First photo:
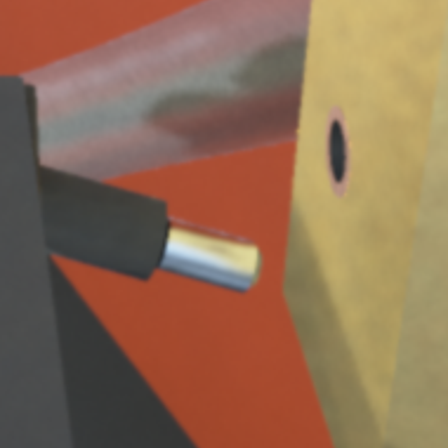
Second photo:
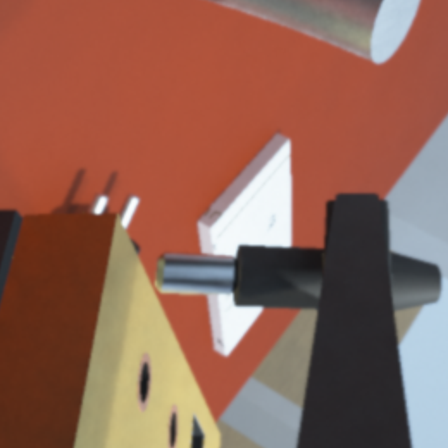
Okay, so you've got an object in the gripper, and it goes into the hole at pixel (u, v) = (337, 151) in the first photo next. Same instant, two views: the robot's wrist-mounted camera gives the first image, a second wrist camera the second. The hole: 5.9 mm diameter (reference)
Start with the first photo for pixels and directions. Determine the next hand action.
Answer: Swing the object's tail end 15 deg toward the bottom of the picture and 6 deg to the far side, pivoting on its tip. Shift the object 11 mm toward the top of the picture and 18 mm to the near side. Then push it straight in.

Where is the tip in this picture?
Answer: (254, 269)

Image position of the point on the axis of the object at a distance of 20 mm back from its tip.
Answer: (72, 216)

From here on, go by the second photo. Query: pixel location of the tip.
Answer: (156, 271)

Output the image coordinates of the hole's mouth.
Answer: (144, 382)

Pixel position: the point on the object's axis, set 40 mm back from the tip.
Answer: (432, 283)

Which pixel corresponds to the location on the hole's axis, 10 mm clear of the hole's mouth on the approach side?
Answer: (211, 380)

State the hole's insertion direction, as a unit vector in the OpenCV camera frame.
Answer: [-1.00, 0.02, 0.01]

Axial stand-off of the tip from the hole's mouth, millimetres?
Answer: 5 mm

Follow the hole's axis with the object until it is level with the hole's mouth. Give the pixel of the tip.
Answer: (123, 272)

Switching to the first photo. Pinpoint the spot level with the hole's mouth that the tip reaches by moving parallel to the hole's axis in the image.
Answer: (298, 270)

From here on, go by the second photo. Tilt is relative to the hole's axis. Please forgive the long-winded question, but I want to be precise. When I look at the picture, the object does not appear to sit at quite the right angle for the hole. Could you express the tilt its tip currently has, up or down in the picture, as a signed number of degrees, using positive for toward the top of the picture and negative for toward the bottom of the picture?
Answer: +2°

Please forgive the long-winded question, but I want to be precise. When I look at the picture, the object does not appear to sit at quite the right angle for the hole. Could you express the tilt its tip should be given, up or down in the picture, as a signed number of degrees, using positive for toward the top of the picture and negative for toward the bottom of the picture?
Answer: -2°
